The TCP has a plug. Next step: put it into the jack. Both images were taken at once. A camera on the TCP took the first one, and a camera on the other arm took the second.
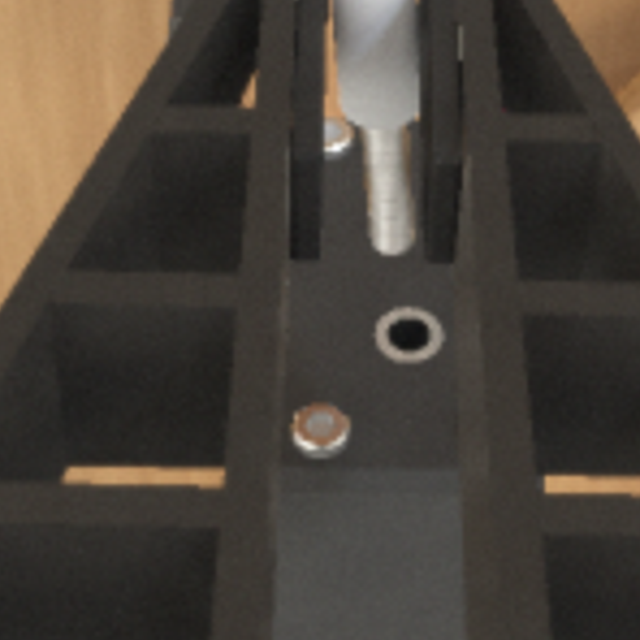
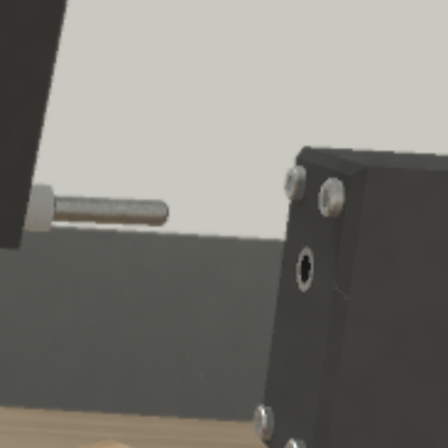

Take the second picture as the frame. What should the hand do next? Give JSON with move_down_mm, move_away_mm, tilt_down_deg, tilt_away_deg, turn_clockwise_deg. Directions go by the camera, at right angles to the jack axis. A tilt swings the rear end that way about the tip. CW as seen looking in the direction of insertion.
{"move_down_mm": 7.3, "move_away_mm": 3.4, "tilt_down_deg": -1, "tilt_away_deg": 4, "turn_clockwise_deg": 0}
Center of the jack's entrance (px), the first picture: (408, 334)
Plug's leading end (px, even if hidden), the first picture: (393, 242)
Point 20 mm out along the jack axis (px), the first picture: (414, 201)
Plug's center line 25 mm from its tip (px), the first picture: (377, 39)
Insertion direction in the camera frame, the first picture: [-0.01, 0.77, 0.64]
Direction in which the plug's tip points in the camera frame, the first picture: [0.06, 0.77, 0.64]
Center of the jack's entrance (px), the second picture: (305, 269)
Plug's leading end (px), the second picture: (165, 213)
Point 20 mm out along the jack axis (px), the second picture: (175, 261)
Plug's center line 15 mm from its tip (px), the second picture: (68, 209)
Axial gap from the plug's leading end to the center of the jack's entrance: 23 mm
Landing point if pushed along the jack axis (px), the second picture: (316, 222)
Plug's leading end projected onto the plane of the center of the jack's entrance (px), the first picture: (388, 395)

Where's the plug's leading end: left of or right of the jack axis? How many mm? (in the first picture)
Left, 2 mm
